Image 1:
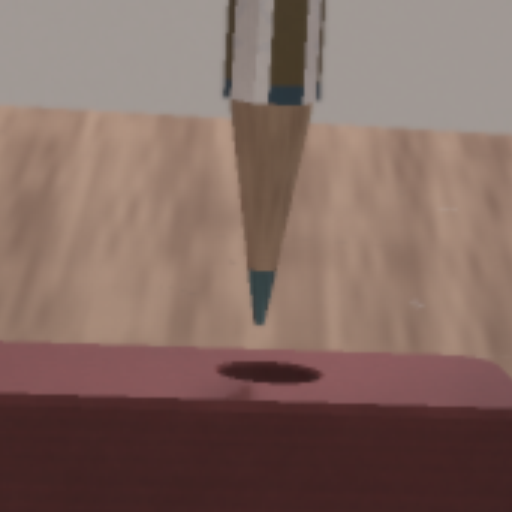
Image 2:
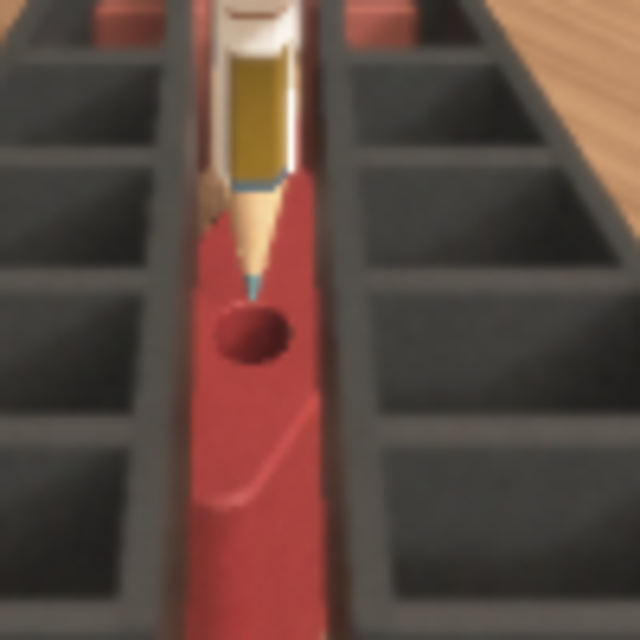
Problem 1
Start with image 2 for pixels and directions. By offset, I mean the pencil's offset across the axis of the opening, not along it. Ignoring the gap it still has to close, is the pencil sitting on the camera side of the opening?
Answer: No

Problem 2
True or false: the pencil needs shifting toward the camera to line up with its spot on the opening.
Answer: True
